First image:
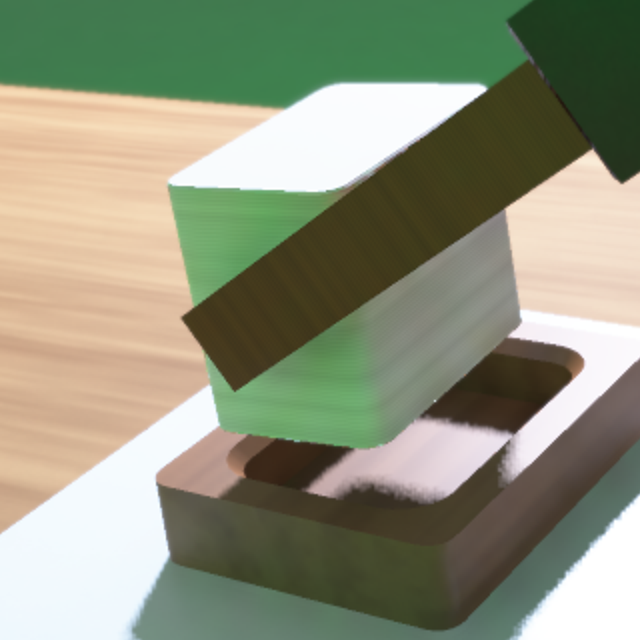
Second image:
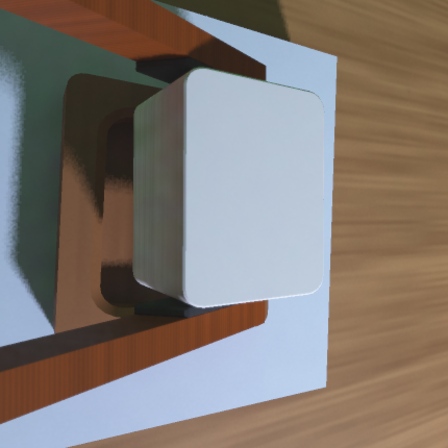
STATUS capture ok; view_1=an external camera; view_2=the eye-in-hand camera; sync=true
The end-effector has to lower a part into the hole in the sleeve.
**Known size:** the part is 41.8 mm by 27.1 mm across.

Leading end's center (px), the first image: [375, 372]
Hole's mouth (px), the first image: [411, 408]
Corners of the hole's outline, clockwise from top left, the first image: [224, 464], [403, 325], [584, 356], [419, 508]
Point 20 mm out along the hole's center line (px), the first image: [395, 278]
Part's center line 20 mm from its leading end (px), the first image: [351, 237]
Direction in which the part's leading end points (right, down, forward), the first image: [0.15, 0.92, 0.37]
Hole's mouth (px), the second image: [180, 213]
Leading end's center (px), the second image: [198, 195]
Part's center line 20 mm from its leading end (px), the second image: [230, 193]
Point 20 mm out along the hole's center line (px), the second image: [203, 213]
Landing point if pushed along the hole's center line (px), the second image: [190, 196]
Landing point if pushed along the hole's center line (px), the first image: [381, 420]

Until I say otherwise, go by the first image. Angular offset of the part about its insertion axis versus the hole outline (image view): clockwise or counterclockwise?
counterclockwise

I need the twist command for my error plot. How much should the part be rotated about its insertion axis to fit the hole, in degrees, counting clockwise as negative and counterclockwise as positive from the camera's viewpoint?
-2°

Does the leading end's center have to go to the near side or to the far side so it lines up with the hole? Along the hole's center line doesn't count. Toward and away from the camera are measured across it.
Far side

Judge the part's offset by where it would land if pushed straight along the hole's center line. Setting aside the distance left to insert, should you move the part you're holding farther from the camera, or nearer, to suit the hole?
Farther

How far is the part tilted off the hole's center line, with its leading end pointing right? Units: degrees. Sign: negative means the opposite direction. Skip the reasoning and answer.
3

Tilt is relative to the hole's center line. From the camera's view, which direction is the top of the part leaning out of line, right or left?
Left

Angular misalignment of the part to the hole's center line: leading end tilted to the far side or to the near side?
Near side

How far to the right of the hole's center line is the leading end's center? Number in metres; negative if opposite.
-0.0043

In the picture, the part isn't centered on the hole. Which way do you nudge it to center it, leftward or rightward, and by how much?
Rightward, 4.3 mm

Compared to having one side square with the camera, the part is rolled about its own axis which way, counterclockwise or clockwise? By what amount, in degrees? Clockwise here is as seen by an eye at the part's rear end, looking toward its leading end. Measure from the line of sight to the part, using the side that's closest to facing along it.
35 deg clockwise
